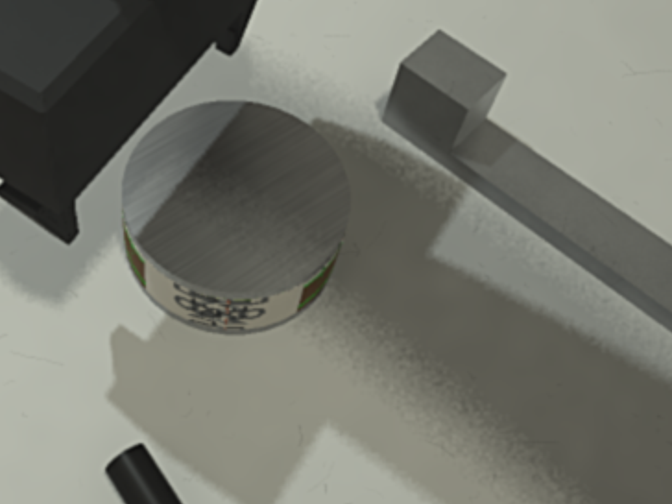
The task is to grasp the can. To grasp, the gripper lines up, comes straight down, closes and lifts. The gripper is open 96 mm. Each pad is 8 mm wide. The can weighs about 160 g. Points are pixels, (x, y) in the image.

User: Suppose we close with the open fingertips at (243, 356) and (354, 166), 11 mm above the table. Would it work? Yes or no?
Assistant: No
